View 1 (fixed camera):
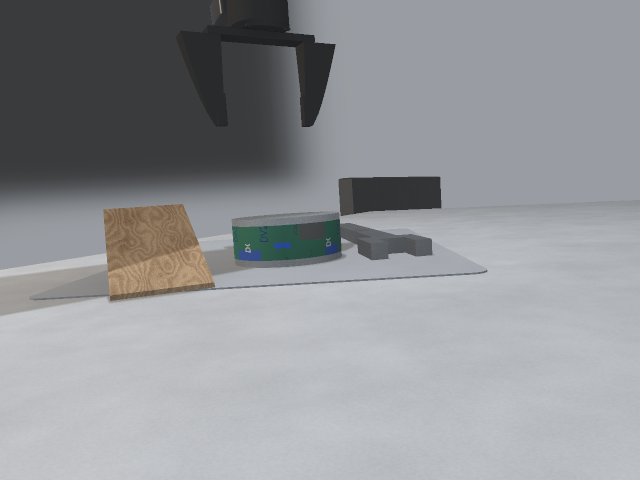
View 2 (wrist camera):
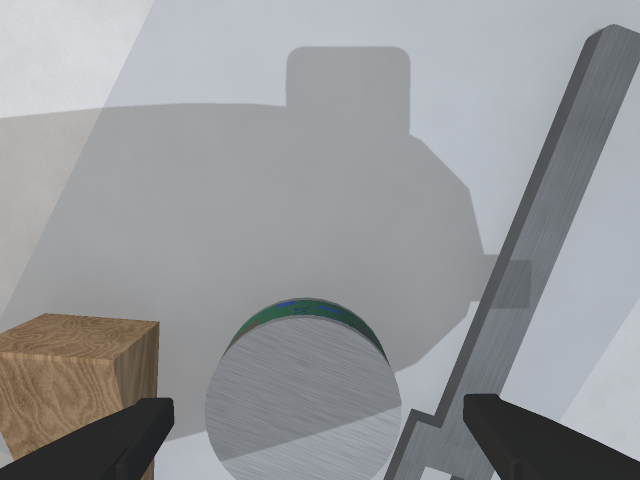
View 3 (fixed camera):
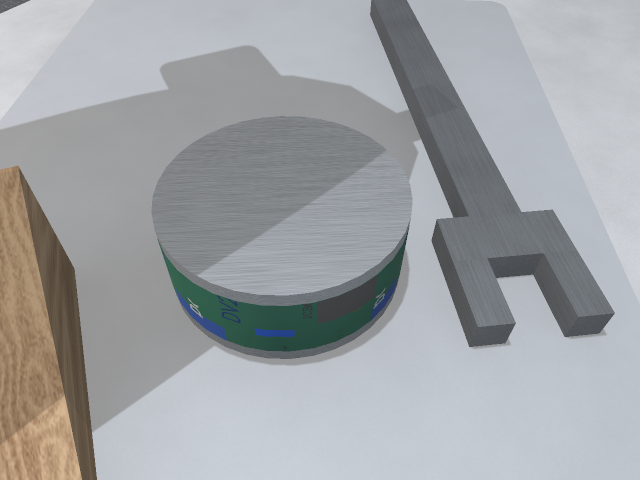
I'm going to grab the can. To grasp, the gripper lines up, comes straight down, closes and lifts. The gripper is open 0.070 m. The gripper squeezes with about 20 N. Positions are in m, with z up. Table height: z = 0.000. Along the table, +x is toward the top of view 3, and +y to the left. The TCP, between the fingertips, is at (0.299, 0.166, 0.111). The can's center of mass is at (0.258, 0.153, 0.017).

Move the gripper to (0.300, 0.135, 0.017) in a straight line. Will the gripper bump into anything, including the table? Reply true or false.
true
